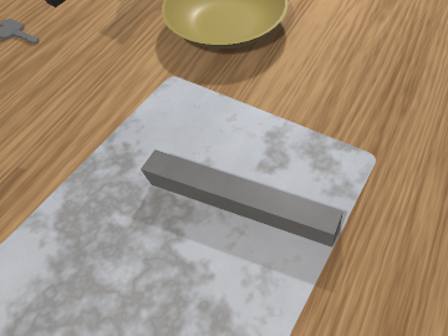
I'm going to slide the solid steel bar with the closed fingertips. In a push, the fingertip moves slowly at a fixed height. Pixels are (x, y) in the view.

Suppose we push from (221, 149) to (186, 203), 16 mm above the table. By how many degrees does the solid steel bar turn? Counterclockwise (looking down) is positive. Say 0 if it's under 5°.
27
